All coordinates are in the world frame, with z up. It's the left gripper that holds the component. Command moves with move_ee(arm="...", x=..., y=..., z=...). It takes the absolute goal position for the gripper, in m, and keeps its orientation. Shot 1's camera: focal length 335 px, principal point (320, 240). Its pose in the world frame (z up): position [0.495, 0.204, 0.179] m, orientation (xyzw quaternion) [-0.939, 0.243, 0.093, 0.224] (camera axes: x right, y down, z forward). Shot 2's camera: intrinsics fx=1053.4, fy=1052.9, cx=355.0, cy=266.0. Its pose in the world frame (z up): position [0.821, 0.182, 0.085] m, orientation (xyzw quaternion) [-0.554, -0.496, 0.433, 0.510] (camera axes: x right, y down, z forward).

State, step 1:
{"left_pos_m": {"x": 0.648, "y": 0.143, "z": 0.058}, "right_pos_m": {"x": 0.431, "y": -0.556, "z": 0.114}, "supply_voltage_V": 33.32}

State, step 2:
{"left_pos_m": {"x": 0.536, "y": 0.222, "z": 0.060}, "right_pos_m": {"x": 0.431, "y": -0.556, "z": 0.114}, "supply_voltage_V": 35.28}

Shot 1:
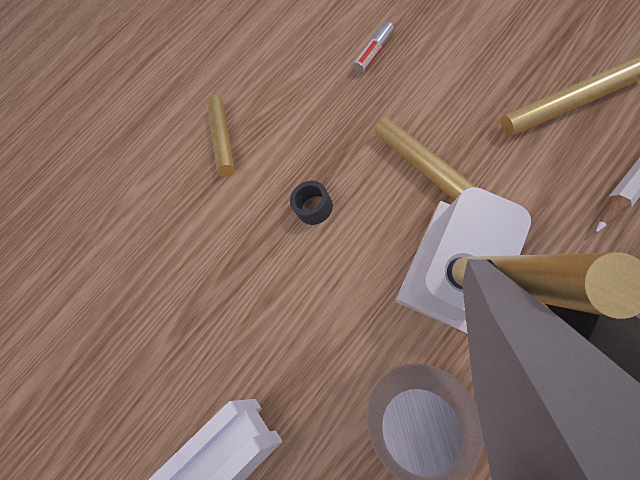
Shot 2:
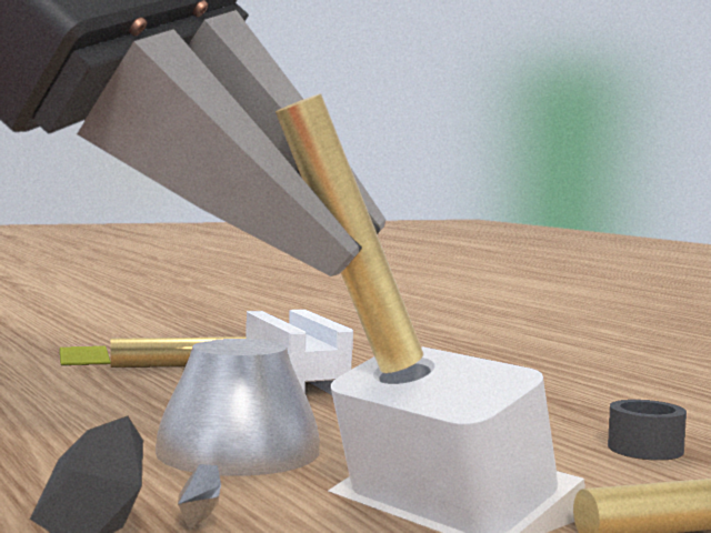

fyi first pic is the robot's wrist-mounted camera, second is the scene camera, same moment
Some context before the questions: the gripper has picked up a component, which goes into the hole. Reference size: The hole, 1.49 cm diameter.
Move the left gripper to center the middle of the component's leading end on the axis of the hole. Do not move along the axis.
move_ee(arm="left", x=0.536, y=0.222, z=0.060)
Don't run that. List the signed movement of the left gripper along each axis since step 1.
{"x": -0.112, "y": 0.079, "z": 0.002}
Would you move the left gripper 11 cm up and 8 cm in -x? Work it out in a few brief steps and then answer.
Now at {"x": 0.536, "y": 0.222, "z": 0.060}
Move by {"x": -0.080, "y": 0.000, "z": 0.110}
x: 0.536 - 0.080 = 0.456
y: 0.222 + 0.000 = 0.222
z: 0.060 + 0.110 = 0.170
Answer: move_ee(arm="left", x=0.456, y=0.222, z=0.170)
